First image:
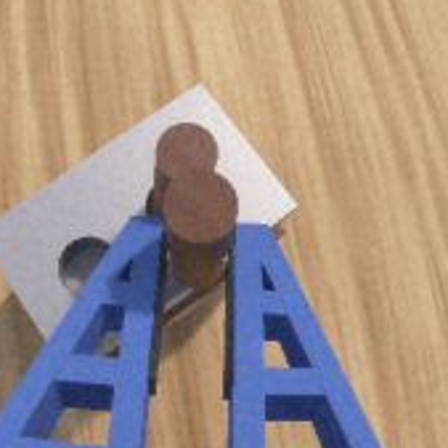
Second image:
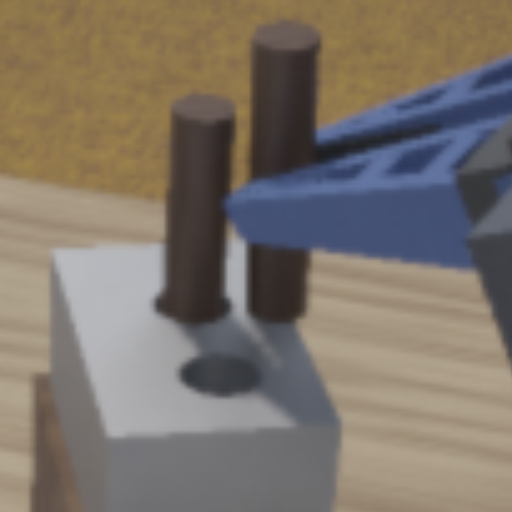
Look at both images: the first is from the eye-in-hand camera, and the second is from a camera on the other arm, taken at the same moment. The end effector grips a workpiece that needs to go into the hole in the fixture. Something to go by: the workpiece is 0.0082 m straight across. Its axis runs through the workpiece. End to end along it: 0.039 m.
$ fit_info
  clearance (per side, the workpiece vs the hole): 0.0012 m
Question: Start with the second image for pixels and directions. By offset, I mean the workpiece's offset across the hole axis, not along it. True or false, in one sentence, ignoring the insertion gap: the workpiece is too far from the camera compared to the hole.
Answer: True, it is too far from the camera.
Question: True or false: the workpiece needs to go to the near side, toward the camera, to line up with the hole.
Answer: True
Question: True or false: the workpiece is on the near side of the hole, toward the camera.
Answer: False
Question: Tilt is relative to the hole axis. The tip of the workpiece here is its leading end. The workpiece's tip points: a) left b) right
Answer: b
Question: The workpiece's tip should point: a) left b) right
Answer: a
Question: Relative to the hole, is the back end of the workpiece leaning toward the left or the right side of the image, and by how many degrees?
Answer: Toward the left side, 2 degrees
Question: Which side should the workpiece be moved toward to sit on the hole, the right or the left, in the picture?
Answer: left
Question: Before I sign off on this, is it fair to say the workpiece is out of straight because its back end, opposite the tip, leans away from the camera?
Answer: No
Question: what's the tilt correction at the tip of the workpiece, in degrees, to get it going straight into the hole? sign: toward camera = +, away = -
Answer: +4°
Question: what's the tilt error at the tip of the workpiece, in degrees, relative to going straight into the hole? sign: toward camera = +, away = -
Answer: -4°
